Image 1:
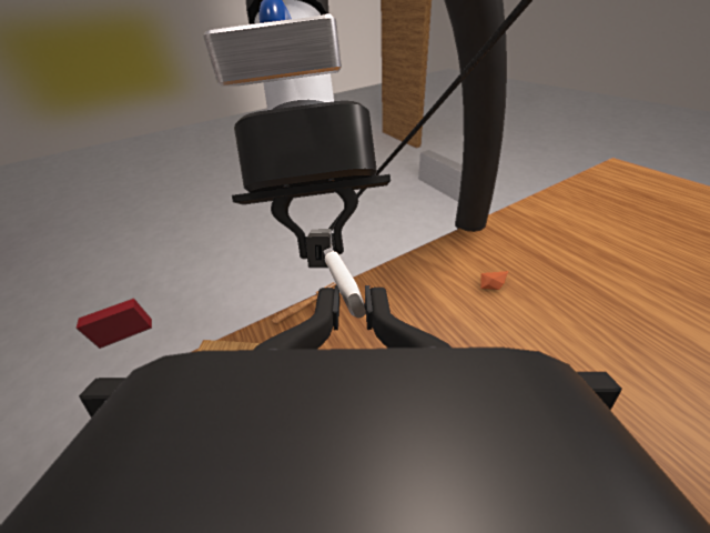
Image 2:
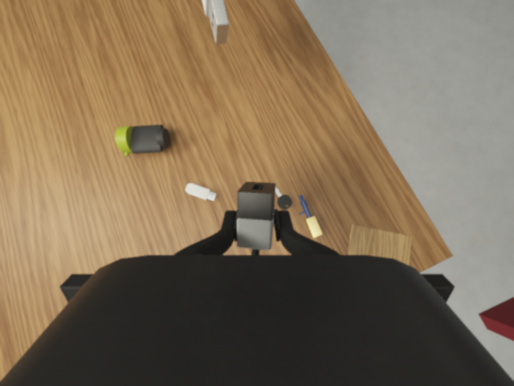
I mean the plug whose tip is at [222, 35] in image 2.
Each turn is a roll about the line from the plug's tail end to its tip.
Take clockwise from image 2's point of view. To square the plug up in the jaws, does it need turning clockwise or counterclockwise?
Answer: counterclockwise
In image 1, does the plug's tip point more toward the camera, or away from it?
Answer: away
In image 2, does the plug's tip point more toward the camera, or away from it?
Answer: toward
